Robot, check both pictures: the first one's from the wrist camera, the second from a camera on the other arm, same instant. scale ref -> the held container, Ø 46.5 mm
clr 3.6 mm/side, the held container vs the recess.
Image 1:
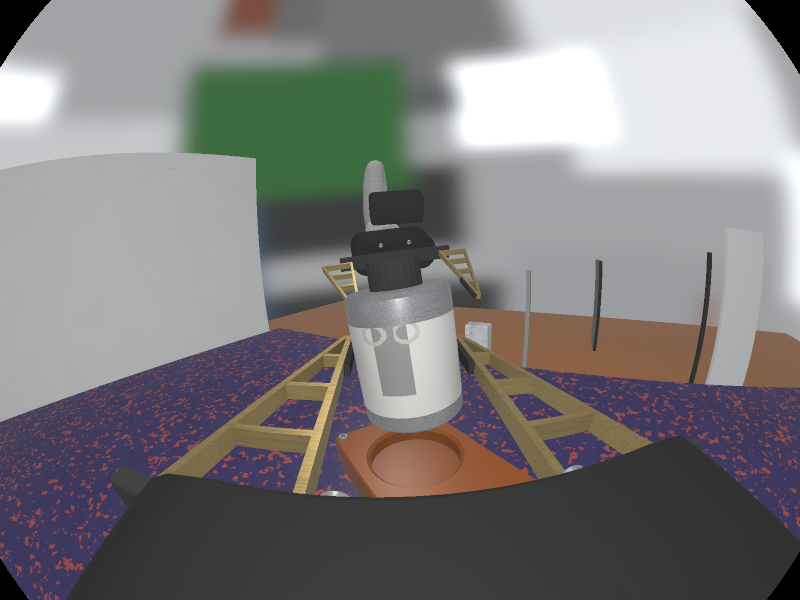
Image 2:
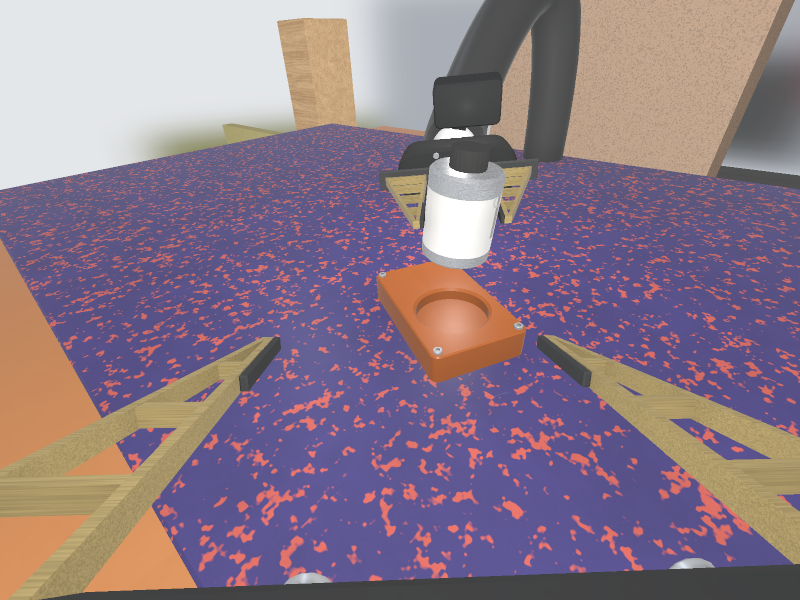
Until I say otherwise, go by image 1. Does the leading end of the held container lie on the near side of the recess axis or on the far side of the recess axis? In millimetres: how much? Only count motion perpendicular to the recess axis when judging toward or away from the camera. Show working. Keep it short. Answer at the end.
Image 1: leading end at [415, 408], recess at [415, 453]
Image 2: leading end at [454, 253], recess at [452, 308]
Let g be the gap along the axis, d the offset away from image 1's camera, and s the offset to the right in image 1
s ≈ 0.9 mm
In image 1 it looks 22.1 mm out along the axis: 0.76 g + 0.65 d = 22.1
In image 2 it looks 39.1 mm out along the axis: 0.81 g - 0.58 d + 0.02 s = 39.1
Solving: g = 39.5 mm, d = -12.2 mm
Answer: Near side, 12.2 mm
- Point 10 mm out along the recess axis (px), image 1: [414, 440]
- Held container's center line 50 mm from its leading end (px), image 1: [399, 308]
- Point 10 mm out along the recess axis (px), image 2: [452, 297]
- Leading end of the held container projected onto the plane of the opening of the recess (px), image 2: [451, 299]
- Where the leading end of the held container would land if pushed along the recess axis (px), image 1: [417, 466]
